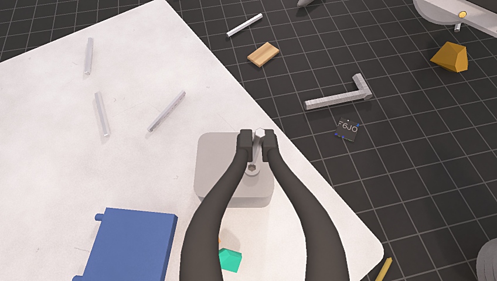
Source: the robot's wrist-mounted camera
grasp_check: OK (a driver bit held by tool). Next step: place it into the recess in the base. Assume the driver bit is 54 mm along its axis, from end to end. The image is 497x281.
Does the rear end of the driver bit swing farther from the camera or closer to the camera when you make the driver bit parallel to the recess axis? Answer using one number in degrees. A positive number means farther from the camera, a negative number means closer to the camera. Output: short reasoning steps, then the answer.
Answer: If it were straight, the driver bit would be seen about 23° from end-on
It's seen about 16° from end-on
Its rear end leans 23 - 16 = 7° closer to the camera, so its lower end points farther from the camera
Answer: 7
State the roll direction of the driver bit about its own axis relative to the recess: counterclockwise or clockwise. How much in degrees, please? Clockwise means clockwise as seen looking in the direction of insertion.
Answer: Can't tell exactly from this view: somewhere between 16° clockwise and 17° counterclockwise. A closer look or another angle would help.
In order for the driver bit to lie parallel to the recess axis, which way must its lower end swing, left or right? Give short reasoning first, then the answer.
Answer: Lower end at [252, 161]
50 mm back along its center line: [259, 134]
If it were straight, that would be at [253, 124]
The difference has a component of 6.7 px right
At about 1.91 px/mm, that's 6.7 / 1.91 = 3.5 mm
Its rear end leans asin(3.5 / 50) = 4° that way, so its lower end points left
Answer: Right
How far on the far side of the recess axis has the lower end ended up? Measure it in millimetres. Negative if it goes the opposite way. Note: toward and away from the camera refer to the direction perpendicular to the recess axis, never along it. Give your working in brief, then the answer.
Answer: Lower end at [252, 161], recess at [251, 167]
Gap along the axis ≈ 11.5 mm
Pushed straight in, it lands at [251, 167]
Its miss has a component of 0.1 px farther from the camera
Scale that way ≈ 1.26 px/mm
Offset = 0.1 / 1.26 = 0.1 mm
Answer: 0.1
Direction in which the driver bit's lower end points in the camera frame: [-0.07, 0.35, 0.94]
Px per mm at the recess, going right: 1.4
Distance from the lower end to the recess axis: 0.1 mm
